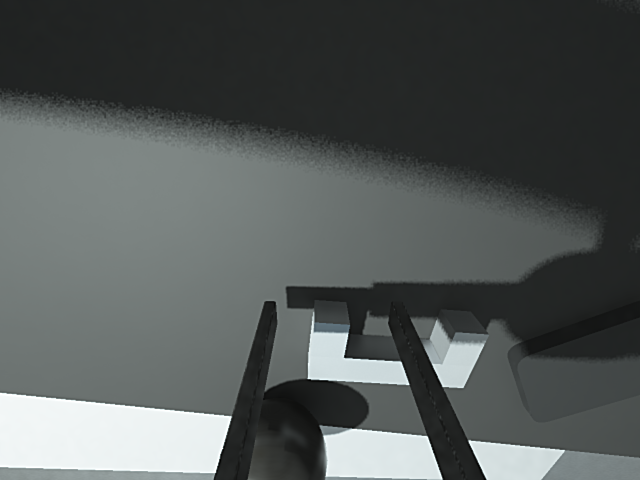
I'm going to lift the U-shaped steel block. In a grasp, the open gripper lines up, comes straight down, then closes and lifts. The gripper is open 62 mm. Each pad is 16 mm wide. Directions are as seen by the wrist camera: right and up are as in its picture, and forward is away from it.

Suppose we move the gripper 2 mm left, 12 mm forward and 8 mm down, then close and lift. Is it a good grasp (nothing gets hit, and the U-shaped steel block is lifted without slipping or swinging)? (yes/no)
yes
